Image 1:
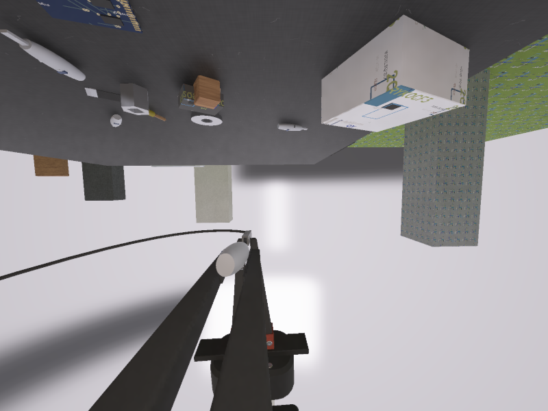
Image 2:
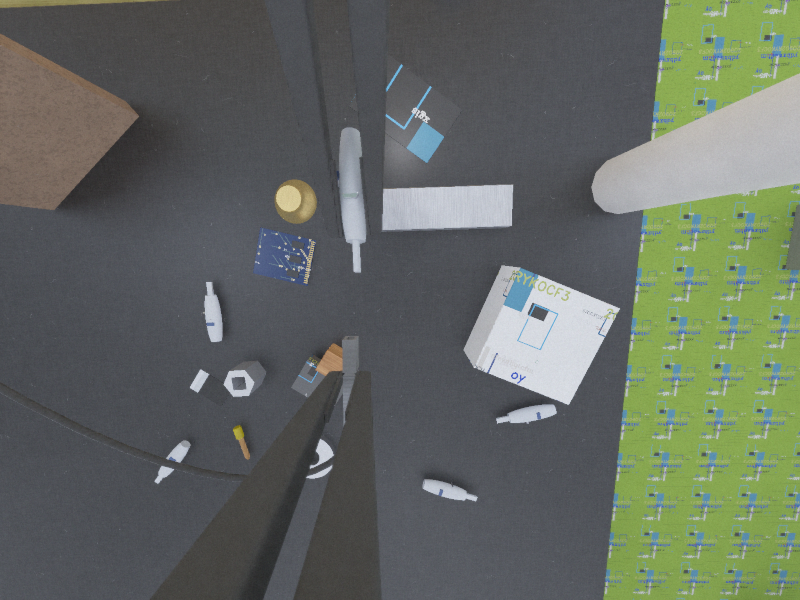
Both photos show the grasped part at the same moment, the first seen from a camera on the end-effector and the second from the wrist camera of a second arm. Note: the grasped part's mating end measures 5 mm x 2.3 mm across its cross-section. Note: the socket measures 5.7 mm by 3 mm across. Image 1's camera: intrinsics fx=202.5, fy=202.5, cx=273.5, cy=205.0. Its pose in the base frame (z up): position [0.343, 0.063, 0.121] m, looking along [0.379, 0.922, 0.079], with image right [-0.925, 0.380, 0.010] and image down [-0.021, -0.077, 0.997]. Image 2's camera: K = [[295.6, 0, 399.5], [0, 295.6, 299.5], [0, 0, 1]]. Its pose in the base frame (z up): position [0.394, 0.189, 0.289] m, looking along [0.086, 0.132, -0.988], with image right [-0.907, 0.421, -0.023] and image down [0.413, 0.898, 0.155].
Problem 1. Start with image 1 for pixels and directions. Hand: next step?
Tilt the grasped part's rear end 3° right and 5° down in the image, pivoting on its tip. Twist it 3° counterclockwise, as seen from its rear end. Shift the grasped part 3.3 mm left. Then guide it straight in.
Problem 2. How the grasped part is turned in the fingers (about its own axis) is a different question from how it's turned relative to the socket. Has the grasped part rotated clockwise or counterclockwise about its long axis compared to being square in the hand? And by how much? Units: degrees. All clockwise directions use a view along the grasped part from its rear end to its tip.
Unclear from this view: somewhere between 6° clockwise and 34° counterclockwise. I'd look again from closer, or from another side.
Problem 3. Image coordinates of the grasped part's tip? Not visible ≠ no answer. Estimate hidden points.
(245, 248)
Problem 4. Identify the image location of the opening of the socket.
(245, 241)
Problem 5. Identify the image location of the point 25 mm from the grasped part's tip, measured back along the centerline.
(239, 253)
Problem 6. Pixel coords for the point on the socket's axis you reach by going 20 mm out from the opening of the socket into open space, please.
(242, 245)
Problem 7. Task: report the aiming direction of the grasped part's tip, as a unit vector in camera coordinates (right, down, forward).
[0.01, 0.09, 1.00]
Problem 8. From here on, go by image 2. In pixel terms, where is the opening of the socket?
(350, 338)
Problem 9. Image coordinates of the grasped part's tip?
(357, 271)
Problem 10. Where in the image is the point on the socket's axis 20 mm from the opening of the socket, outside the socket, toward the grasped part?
(349, 292)
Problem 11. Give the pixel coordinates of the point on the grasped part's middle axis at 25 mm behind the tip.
(354, 213)
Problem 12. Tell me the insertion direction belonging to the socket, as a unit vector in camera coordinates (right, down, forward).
[0.00, 1.00, 0.08]
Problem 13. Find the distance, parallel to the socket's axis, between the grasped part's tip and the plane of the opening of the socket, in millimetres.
28.6 mm
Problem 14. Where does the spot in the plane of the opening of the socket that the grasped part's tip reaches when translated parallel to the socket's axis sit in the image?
(358, 338)
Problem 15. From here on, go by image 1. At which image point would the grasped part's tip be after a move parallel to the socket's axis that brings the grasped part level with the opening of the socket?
(249, 240)
